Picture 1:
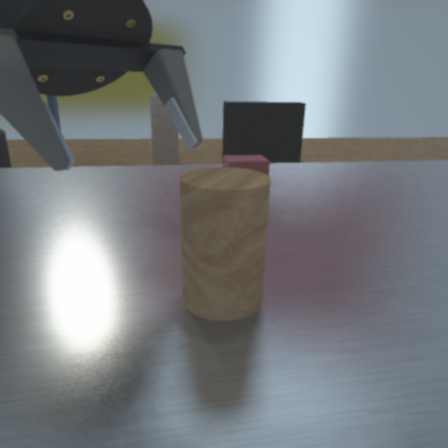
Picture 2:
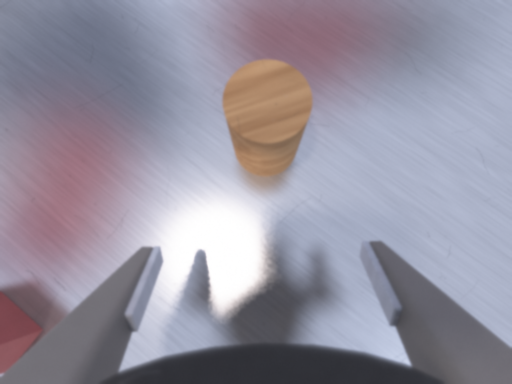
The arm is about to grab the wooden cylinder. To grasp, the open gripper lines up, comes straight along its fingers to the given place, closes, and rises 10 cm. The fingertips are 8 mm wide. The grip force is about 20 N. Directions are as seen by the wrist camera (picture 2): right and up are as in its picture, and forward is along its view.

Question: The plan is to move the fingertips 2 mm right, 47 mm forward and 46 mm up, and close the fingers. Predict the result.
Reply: It's held firmly, and lifts cleanly.

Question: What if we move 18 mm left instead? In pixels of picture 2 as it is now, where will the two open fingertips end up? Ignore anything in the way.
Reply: (113, 253) and (310, 248)

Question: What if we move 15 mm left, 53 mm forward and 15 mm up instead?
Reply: (163, 206) and (298, 202)
